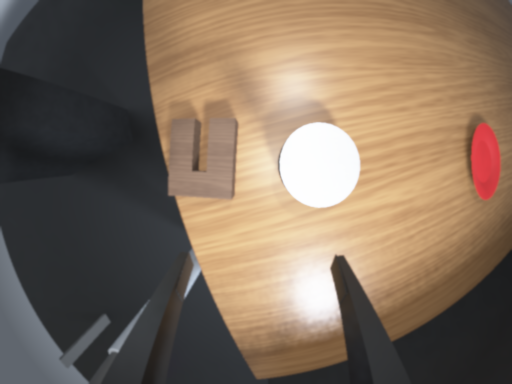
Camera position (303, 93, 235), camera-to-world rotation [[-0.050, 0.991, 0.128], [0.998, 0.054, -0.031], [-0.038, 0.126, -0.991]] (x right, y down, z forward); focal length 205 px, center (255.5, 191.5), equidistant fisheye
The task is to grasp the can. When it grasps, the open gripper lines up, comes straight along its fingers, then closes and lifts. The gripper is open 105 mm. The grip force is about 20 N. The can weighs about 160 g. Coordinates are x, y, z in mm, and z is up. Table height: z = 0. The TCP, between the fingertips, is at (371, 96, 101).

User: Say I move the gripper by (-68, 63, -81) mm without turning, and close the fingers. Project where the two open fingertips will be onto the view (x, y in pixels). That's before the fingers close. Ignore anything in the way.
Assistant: (276, 168) and (366, 172)

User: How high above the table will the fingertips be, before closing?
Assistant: 20 mm

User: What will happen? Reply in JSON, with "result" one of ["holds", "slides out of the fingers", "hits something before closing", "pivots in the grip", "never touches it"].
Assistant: {"result": "holds"}

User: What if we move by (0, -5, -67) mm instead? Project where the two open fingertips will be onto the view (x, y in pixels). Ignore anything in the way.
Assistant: (208, 231) and (308, 233)

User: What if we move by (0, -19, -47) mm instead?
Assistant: (188, 235) and (297, 239)

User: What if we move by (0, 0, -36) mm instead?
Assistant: (204, 241) and (320, 244)

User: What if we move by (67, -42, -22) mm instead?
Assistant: (165, 300) and (269, 311)

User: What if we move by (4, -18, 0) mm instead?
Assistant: (170, 260) and (308, 266)

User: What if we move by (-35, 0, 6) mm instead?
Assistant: (187, 215) and (342, 217)

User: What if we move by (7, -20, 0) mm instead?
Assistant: (168, 263) and (304, 270)

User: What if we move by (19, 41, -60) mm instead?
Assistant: (250, 253) and (347, 251)
